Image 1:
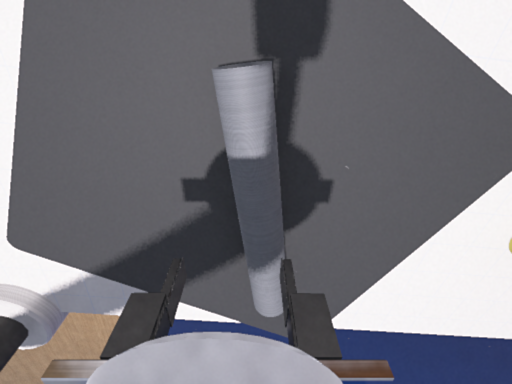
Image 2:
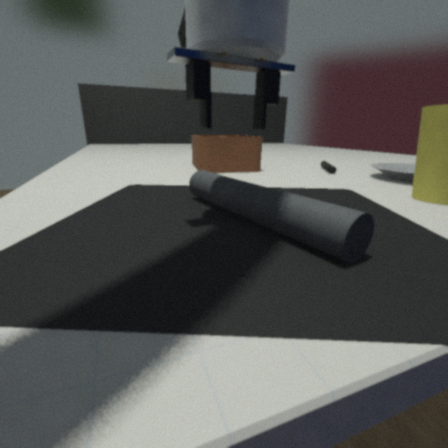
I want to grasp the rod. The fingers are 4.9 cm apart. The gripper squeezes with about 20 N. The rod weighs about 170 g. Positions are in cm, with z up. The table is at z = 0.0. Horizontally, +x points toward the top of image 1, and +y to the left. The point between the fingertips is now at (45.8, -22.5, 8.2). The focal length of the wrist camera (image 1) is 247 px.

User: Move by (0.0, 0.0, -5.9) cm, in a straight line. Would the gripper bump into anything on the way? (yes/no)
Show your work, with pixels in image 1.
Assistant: Path of the gripper's tip: (232, 267) to (239, 204)
Height above the table: 8.2 cm to 2.3 cm
After 5.2 cm, a finger hits the rod at (273, 218).
Answer: yes

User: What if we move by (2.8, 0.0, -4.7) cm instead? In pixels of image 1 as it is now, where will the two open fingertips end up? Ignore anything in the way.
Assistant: (197, 176) and (275, 176)

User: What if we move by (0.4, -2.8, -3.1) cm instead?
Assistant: (241, 223) and (321, 224)

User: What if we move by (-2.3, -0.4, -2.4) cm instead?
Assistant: (205, 263) and (281, 263)

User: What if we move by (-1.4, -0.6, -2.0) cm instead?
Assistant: (206, 258) and (285, 259)

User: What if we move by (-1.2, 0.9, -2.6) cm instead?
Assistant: (183, 249) and (260, 249)

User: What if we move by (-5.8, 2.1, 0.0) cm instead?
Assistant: (166, 330) and (243, 331)
